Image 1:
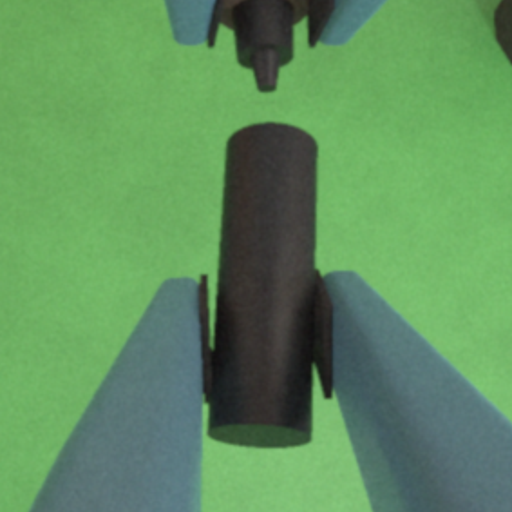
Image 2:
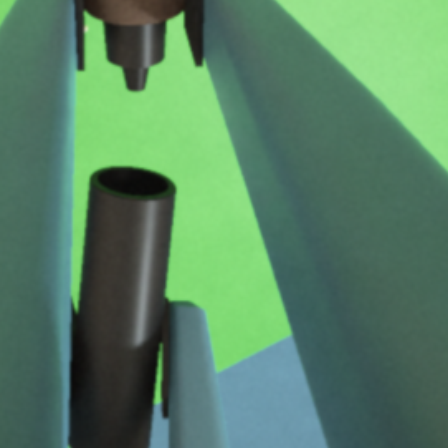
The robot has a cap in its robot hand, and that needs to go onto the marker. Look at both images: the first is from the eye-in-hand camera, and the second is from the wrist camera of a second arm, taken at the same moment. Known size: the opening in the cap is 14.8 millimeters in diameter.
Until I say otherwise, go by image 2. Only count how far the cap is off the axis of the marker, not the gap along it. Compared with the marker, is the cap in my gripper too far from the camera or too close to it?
It's too close to the camera.

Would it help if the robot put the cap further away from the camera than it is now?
Yes

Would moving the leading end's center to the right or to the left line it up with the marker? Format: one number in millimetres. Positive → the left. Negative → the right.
-0.9

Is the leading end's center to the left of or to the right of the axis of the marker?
left

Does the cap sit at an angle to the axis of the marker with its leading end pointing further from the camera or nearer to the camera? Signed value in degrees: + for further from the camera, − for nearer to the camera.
10.2
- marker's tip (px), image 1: (267, 88)
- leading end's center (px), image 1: (271, 147)
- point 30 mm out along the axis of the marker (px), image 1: (274, 226)
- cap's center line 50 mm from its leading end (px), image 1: (261, 394)
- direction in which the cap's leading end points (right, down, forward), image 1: [0.07, -0.92, 0.37]
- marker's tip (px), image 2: (135, 87)
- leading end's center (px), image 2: (132, 181)
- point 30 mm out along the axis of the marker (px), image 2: (137, 212)
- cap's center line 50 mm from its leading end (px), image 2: (111, 406)
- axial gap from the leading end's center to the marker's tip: 16.6 mm
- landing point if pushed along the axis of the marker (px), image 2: (131, 108)
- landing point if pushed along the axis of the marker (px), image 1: (267, 68)
